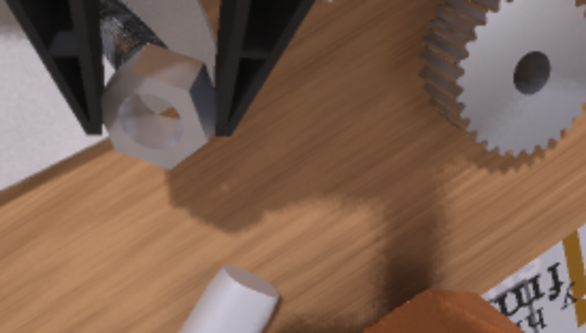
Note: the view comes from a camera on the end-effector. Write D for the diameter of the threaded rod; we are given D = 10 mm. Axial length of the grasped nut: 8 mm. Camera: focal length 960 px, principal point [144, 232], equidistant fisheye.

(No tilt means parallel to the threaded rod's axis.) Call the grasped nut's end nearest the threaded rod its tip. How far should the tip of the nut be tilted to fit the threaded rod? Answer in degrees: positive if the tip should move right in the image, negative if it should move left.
-32°

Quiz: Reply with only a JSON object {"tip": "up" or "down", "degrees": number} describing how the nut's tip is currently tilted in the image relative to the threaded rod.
{"tip": "up", "degrees": 15}

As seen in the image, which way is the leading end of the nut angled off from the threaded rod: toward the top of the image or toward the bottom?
top
